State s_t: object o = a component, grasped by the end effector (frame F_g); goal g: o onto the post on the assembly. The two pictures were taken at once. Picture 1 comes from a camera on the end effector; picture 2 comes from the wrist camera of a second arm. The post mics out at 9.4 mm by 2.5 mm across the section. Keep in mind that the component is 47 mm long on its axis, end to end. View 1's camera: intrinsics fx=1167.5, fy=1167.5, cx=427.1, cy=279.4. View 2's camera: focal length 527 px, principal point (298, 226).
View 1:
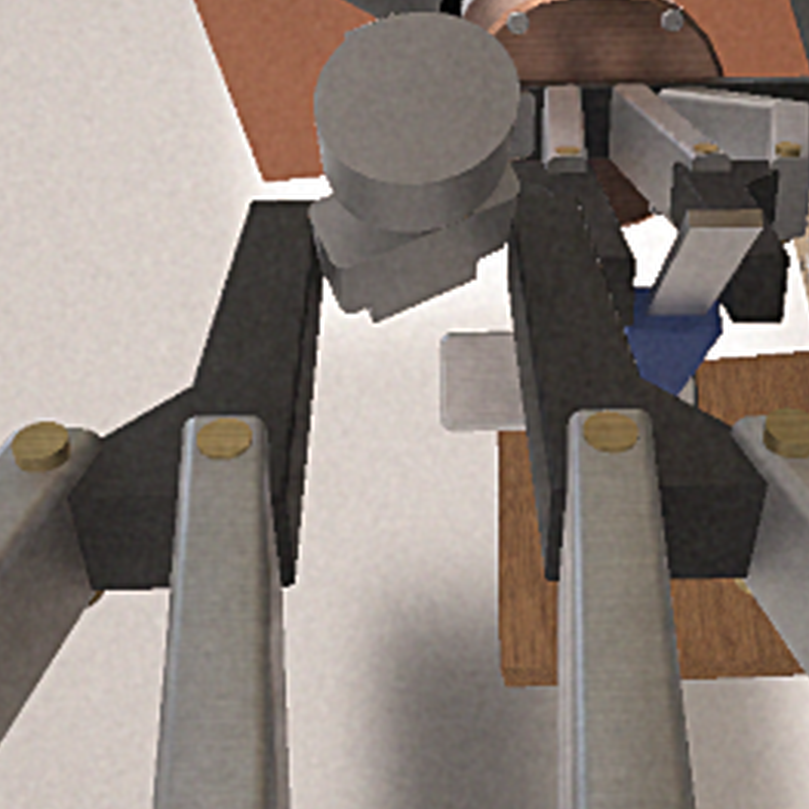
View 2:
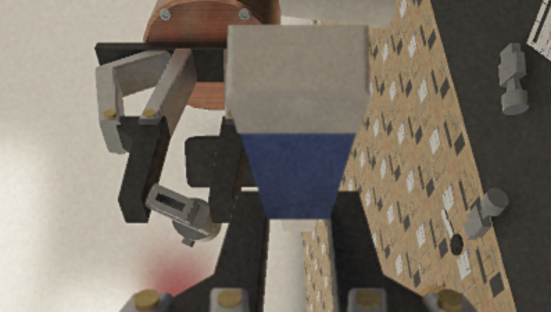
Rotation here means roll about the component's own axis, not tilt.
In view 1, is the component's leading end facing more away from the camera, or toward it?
Away
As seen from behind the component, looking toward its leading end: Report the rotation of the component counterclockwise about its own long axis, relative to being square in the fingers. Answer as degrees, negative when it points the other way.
24
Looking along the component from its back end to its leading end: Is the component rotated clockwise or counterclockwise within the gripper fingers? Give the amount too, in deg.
Counterclockwise, 24°
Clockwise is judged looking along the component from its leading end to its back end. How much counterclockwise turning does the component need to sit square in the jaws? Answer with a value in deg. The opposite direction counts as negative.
24
